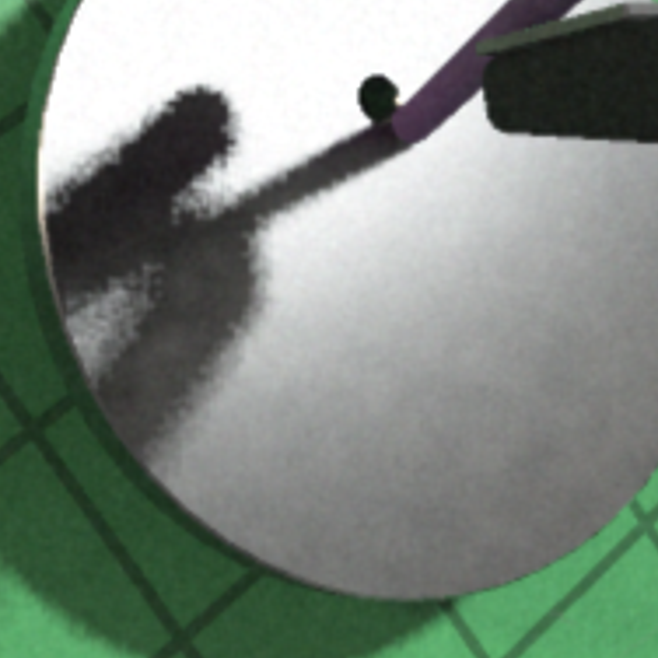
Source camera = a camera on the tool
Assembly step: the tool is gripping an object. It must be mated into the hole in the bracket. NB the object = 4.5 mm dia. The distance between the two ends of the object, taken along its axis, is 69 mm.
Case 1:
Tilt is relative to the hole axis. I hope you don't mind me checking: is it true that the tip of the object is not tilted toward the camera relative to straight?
Yes
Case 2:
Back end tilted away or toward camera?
toward
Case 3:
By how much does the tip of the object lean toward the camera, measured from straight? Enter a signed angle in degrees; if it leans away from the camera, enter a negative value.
-10°
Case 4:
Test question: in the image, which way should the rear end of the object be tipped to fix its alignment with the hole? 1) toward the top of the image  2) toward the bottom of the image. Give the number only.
2
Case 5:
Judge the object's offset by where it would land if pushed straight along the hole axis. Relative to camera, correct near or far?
Near
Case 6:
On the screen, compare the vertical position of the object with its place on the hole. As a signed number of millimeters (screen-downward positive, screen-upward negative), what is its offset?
+3.8 mm
